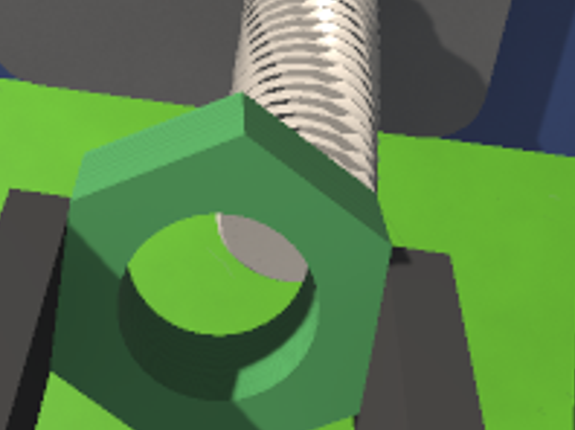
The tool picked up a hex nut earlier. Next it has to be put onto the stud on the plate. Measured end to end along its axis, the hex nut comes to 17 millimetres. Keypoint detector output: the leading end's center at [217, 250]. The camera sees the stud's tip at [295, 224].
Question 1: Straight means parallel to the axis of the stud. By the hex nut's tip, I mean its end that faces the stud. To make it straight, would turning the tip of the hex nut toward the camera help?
Yes
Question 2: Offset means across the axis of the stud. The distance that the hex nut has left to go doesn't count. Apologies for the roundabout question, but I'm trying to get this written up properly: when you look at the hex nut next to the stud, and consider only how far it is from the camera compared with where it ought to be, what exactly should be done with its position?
Move it farther from the camera
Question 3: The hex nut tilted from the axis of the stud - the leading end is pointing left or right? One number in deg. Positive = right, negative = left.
-3
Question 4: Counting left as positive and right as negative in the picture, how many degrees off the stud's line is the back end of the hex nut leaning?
-3°
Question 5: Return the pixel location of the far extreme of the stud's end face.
[289, 281]
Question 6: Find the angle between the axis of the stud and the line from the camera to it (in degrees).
38 degrees
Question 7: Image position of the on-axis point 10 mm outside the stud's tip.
[292, 277]
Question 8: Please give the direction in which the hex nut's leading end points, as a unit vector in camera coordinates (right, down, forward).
[0.05, -0.31, 0.95]
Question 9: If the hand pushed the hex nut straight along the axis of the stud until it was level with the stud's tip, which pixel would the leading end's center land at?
[228, 171]
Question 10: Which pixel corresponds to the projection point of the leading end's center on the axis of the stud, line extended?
[290, 305]
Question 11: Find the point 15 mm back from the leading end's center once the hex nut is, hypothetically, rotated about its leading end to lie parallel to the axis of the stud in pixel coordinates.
[205, 342]
